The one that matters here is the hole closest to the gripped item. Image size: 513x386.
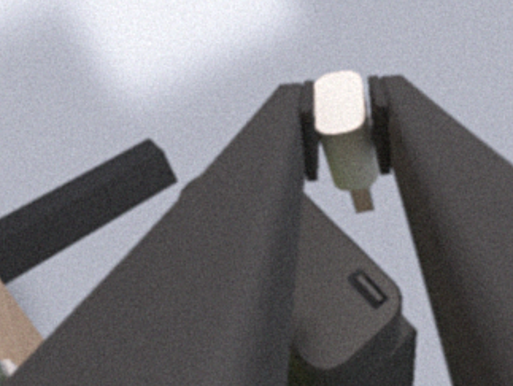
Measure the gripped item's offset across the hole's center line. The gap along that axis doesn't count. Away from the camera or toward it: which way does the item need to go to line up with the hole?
toward
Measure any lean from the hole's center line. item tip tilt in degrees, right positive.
8
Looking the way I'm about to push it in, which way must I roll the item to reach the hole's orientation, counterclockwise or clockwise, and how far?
Counterclockwise, 37°.
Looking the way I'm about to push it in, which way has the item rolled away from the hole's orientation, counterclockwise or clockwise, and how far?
Clockwise, 37°.
